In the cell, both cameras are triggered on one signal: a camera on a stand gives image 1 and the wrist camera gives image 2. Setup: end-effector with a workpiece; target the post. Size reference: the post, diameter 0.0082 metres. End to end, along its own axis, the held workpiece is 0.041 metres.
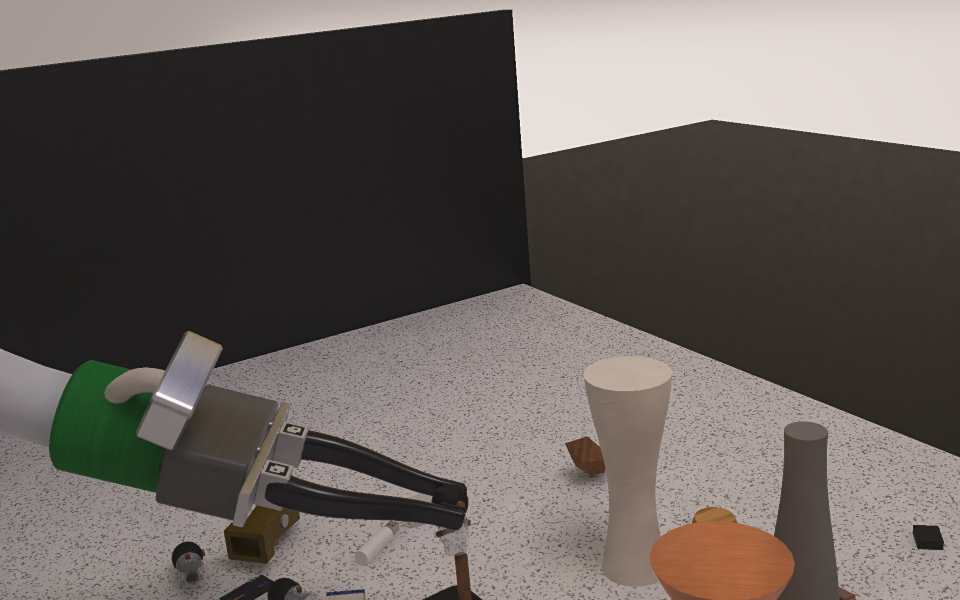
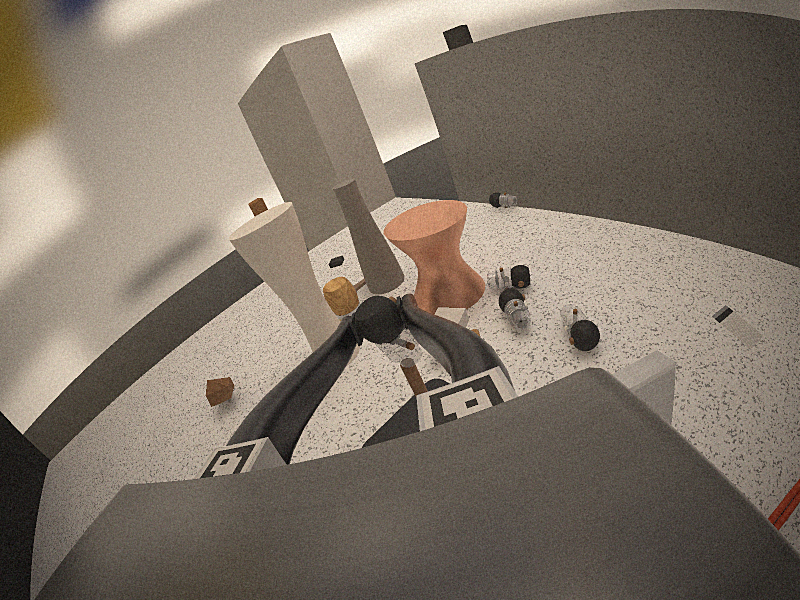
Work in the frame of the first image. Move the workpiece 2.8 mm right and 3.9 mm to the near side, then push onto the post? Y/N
No. That move goes the wrong way. Tilt the workpiece's rear end 12.2° to the near side, pivoting on its leading end. Shift the workpiece 2.8 mm right and 3.9 mm to the far side. Then slide it straight on.
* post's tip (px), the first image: [460, 555]
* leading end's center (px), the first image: [456, 552]
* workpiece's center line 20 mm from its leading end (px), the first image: [452, 520]
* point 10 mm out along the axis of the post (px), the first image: [459, 541]
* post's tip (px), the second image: [406, 362]
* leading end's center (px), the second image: [411, 357]
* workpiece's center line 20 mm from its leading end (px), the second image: [391, 334]
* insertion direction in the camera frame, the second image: [0.33, 0.78, 0.54]
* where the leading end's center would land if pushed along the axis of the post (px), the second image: [414, 363]
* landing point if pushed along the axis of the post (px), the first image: [456, 559]

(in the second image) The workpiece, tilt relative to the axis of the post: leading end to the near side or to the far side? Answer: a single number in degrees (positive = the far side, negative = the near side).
0.2
